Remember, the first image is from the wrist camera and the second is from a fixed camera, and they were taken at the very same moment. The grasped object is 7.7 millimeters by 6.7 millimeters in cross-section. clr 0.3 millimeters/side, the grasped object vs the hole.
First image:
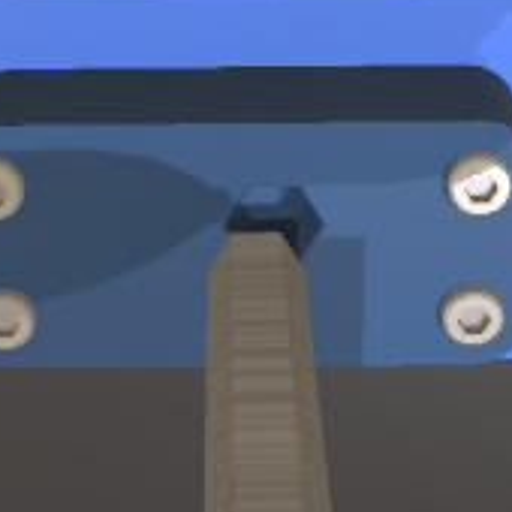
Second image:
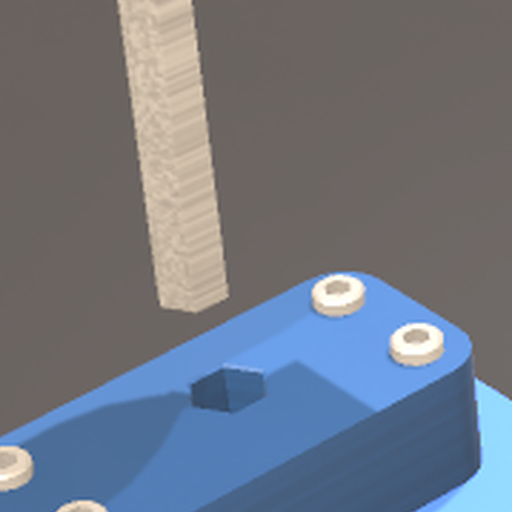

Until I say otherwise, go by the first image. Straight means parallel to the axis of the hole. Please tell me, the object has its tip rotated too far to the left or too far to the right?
Too far to the left.

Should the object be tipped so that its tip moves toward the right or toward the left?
Its tip should move toward the right.

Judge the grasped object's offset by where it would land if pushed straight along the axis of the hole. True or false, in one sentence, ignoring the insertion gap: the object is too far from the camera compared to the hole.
False, it is not too far from the camera.

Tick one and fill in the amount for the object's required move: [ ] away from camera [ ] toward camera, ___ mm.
Away from camera, 1.6 mm

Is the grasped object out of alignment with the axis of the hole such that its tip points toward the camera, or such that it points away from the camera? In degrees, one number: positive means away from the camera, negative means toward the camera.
1

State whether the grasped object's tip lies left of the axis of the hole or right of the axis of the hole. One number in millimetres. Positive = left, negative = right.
1.6

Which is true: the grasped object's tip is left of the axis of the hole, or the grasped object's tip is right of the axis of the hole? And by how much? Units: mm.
1.6 mm left
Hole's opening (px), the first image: [274, 226]
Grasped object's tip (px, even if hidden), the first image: [256, 268]
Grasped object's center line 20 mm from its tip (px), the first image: [262, 395]
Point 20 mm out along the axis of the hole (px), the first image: [275, 339]
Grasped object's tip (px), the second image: [192, 295]
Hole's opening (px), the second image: [228, 388]
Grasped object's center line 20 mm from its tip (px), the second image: [169, 118]
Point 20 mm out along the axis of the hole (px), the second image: [204, 220]
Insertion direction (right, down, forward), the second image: [0.04, 0.78, 0.62]
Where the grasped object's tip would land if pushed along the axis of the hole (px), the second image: [206, 387]
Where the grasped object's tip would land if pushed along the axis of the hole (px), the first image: [257, 209]
